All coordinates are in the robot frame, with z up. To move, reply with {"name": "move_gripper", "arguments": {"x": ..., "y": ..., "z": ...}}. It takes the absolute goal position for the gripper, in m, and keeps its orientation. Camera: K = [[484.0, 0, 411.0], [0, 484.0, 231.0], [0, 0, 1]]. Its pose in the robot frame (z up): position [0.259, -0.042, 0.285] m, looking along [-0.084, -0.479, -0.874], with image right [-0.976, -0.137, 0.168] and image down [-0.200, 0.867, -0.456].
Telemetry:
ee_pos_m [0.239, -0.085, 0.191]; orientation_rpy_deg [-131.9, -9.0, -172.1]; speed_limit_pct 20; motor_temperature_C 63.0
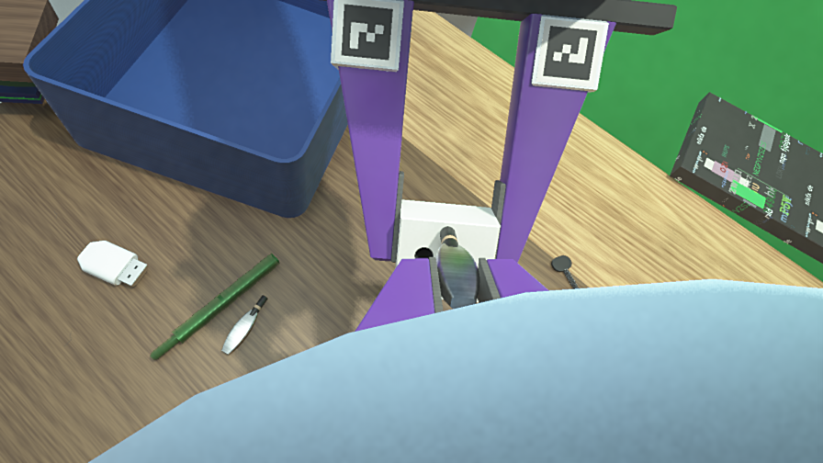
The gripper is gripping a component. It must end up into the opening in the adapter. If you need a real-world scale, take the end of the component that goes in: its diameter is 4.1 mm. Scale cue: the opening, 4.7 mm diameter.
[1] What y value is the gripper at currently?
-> -0.085 m
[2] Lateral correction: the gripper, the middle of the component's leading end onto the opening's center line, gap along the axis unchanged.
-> {"name": "move_gripper", "arguments": {"x": 0.243, "y": -0.080, "z": 0.185}}
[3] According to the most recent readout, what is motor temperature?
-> 63.0 C
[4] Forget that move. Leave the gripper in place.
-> {"name": "move_gripper", "arguments": {"x": 0.239, "y": -0.085, "z": 0.191}}
